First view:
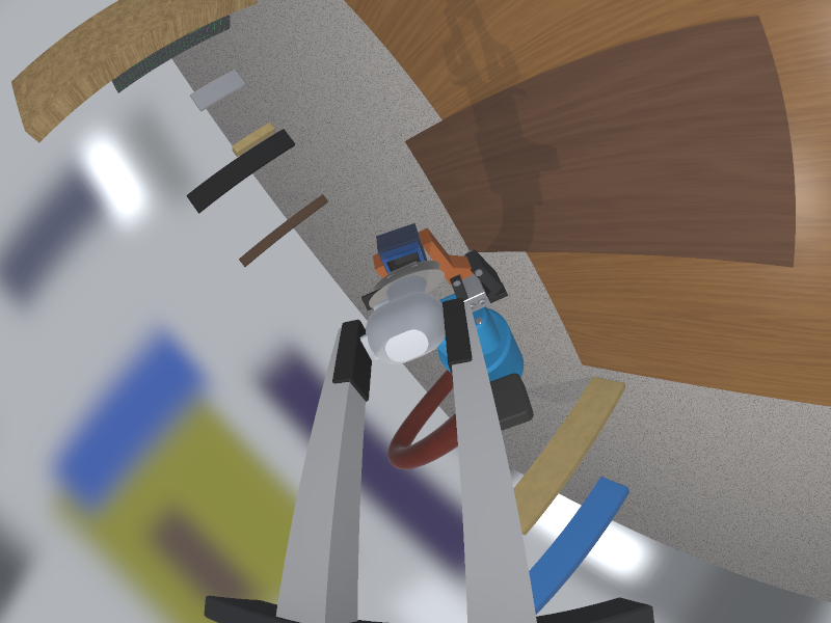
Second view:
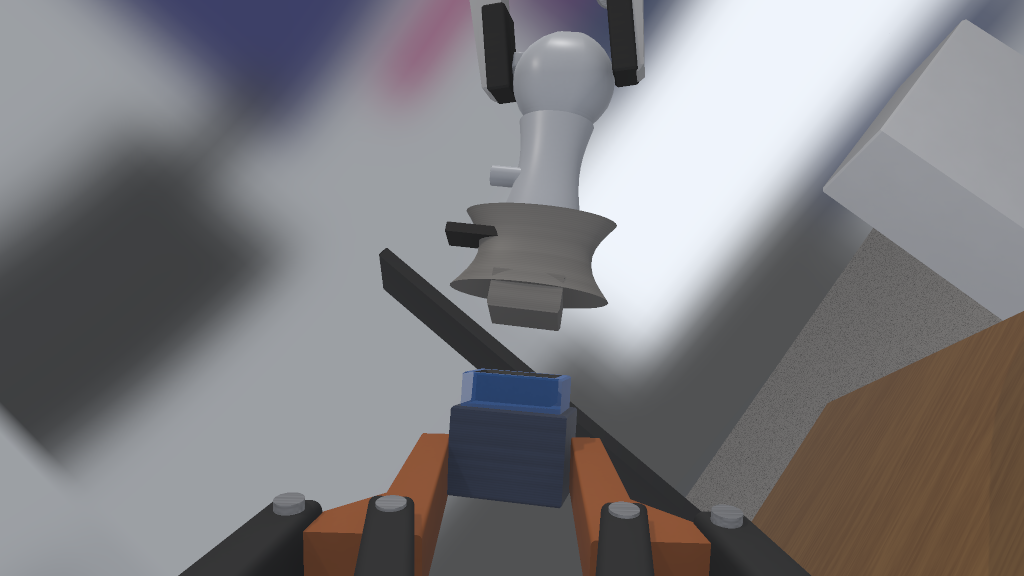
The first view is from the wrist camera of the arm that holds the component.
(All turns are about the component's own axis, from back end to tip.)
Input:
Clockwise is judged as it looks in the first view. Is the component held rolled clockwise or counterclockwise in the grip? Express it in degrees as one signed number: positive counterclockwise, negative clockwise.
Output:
9
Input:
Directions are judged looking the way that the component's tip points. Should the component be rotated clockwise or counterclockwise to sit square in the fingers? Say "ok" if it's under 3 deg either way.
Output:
Clockwise
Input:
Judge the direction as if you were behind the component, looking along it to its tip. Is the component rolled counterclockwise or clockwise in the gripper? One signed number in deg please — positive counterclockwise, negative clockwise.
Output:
9
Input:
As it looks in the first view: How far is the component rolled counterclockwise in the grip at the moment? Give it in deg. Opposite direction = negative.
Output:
9
